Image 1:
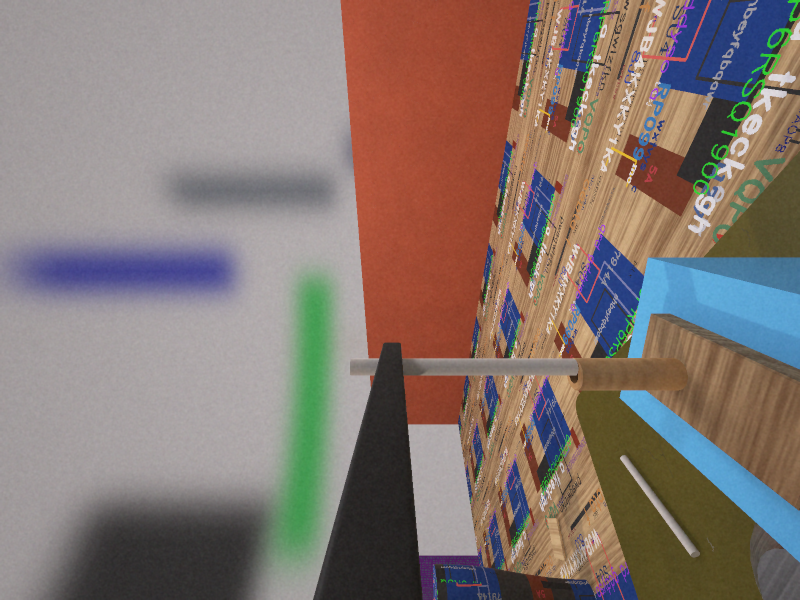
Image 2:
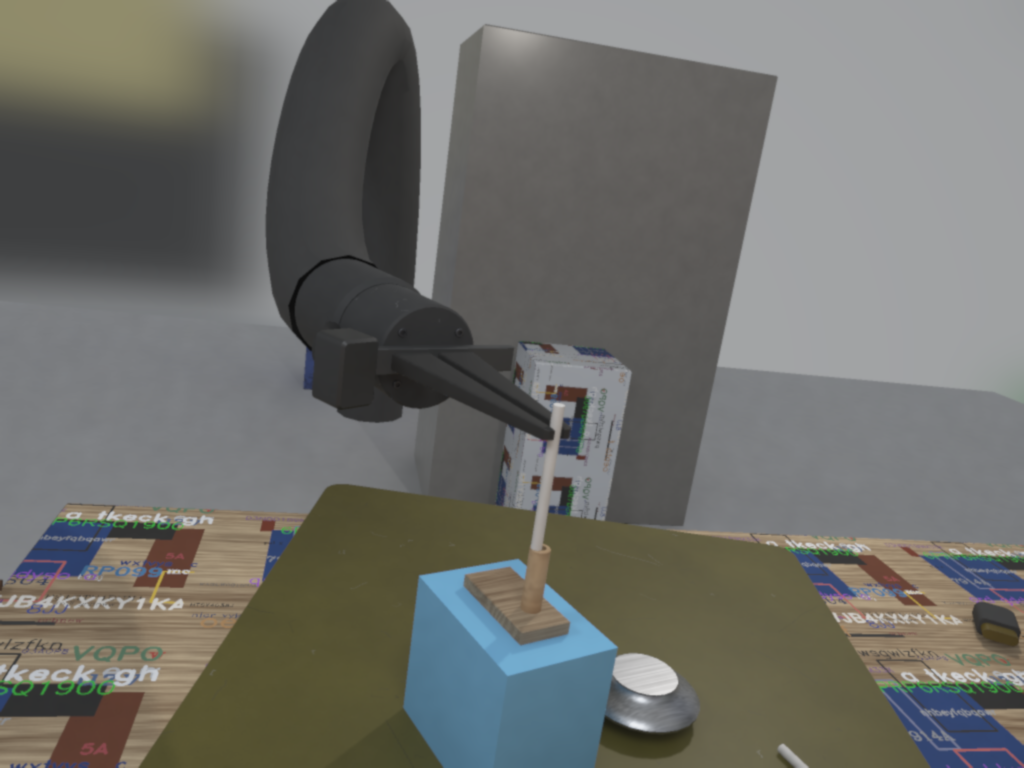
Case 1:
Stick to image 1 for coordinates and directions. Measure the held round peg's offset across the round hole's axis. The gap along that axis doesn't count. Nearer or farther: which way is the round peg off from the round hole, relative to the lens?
Nearer

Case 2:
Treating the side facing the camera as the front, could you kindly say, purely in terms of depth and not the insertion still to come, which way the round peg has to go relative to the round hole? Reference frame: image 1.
Toward the back

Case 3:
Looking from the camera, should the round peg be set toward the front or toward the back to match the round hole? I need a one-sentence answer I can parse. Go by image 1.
It should be set toward the back.

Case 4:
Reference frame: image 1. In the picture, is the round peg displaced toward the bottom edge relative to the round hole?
No

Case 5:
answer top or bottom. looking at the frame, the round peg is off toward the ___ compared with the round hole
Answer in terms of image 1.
top
